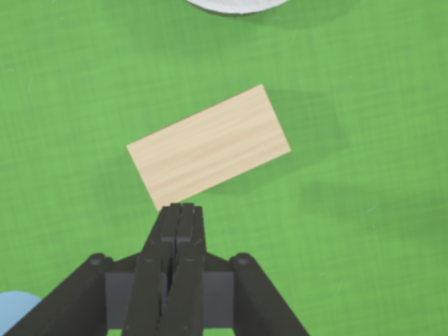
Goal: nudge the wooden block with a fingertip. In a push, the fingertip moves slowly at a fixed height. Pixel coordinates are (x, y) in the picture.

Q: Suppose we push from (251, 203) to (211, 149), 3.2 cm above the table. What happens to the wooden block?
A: It slides along with almost no turn.
